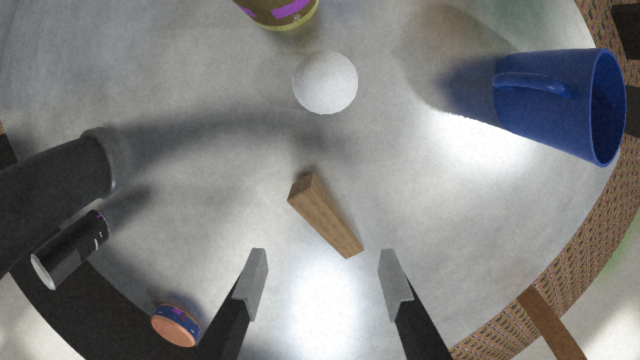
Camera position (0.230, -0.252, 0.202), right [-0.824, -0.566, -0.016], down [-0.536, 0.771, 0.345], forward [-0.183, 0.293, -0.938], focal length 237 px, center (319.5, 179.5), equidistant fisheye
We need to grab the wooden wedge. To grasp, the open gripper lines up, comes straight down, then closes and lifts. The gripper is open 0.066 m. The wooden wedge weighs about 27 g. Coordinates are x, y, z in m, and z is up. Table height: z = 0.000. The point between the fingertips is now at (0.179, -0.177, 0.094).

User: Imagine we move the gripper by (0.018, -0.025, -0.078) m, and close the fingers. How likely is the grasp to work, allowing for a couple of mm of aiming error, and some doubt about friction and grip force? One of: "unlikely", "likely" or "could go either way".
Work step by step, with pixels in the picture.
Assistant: Open fingertips: (283, 170) and (362, 170)
Their height above the table: 0.017 m
Way in: clear.
The fingers overlap it by 0.018 m from their tips.
They only catch its edge, so the first finger pushes it aside.
Answer: unlikely
